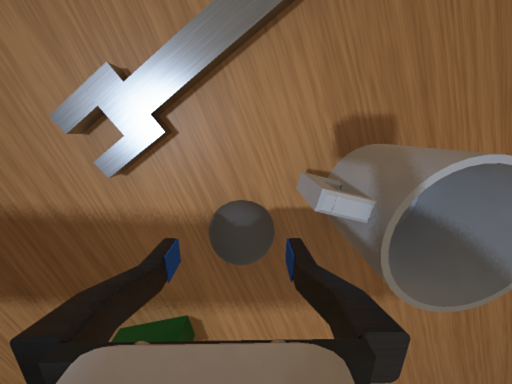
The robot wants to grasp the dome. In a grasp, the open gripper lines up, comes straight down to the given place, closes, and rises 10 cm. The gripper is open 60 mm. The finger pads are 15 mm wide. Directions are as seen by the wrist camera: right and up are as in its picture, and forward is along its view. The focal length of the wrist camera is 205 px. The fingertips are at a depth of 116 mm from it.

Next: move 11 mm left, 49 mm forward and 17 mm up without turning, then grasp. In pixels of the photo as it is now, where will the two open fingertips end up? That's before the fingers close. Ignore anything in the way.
(188, 211) and (263, 211)

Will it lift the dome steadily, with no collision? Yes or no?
No

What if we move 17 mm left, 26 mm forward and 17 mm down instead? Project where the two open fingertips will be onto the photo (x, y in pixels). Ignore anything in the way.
(168, 264) and (255, 264)
